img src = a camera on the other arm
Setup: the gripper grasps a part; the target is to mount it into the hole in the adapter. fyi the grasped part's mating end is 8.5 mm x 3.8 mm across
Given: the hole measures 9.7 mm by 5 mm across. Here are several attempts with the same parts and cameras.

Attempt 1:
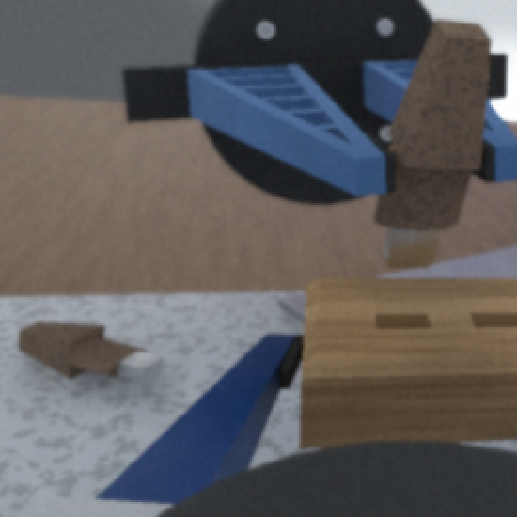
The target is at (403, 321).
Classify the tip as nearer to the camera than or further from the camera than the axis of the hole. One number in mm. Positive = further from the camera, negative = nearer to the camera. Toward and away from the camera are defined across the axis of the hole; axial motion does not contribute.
2
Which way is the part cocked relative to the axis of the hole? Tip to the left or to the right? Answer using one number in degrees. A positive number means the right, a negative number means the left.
-8
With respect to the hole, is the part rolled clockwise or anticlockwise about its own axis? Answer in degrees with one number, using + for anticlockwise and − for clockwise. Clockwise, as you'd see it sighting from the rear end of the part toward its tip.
10
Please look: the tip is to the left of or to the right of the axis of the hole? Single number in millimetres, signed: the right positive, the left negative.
0
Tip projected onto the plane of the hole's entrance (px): (402, 314)

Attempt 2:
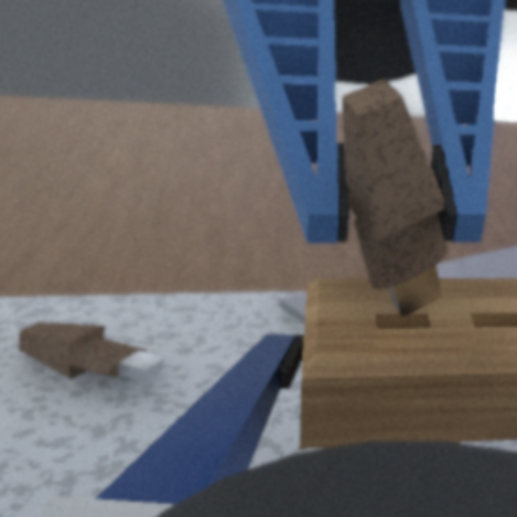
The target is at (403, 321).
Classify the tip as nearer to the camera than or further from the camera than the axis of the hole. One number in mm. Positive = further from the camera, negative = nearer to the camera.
3
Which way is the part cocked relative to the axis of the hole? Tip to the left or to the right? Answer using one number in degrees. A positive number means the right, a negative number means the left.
12
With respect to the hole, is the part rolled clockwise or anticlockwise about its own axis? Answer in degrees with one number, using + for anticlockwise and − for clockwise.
21
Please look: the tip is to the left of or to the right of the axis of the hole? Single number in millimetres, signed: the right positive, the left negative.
2
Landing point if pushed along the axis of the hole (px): (416, 312)

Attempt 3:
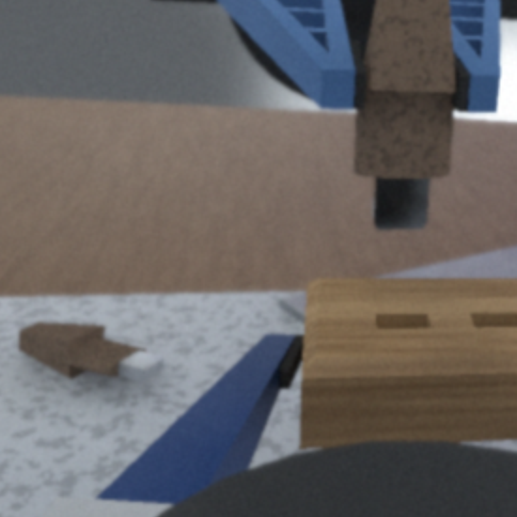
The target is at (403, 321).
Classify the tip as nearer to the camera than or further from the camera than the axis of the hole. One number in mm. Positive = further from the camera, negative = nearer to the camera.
-9
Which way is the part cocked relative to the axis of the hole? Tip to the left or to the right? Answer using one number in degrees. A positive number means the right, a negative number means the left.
0
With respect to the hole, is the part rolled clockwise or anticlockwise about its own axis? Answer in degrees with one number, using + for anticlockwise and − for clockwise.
2
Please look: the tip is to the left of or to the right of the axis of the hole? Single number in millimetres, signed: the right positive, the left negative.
-2
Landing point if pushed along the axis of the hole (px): (390, 347)
